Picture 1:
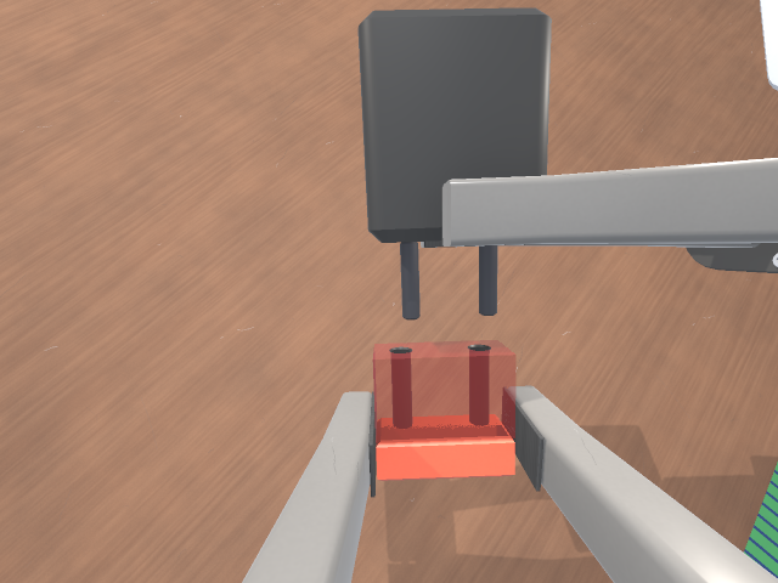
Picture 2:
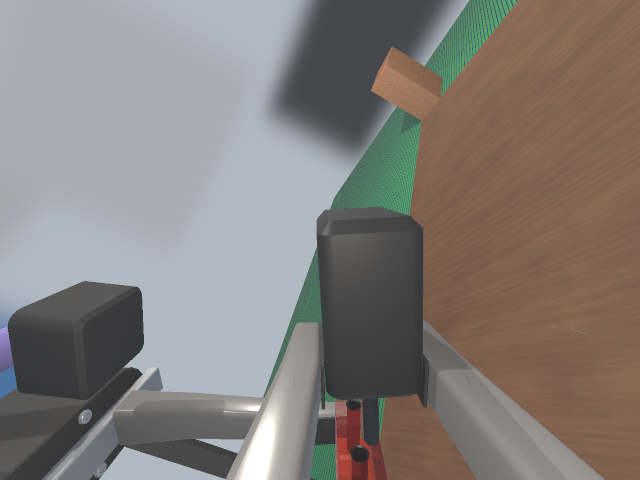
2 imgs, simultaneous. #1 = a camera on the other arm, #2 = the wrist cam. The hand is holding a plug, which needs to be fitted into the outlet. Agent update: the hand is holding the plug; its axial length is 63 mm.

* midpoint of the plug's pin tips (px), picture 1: x=449, y=316
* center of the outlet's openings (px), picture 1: x=440, y=348
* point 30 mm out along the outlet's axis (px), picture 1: x=438, y=222
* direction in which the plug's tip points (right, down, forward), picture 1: [0.04, 0.99, 0.16]
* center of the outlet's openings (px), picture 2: x=356, y=426
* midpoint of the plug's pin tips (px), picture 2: x=365, y=414
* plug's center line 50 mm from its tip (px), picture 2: x=360, y=257
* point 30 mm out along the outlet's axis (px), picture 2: x=357, y=342
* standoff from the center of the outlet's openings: 7.4 mm
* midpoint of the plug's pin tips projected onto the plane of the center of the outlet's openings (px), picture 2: x=365, y=434
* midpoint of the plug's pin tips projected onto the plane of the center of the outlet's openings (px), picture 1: x=450, y=345

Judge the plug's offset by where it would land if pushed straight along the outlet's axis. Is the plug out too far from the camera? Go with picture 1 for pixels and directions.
Yes

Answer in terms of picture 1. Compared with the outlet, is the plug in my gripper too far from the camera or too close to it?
It's too far from the camera.

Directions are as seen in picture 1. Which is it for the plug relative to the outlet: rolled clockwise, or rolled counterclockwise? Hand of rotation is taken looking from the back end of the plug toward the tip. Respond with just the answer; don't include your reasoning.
counterclockwise

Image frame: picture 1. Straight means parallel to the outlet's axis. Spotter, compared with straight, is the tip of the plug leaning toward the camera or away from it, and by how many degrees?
Away from the camera, 2.4°

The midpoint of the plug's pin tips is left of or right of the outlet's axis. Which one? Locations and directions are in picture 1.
right

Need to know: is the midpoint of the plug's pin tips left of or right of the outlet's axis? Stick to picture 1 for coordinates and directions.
right

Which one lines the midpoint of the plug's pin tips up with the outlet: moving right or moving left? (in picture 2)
left

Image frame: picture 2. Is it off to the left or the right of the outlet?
right

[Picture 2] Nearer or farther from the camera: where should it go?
farther

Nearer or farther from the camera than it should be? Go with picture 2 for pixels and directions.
nearer
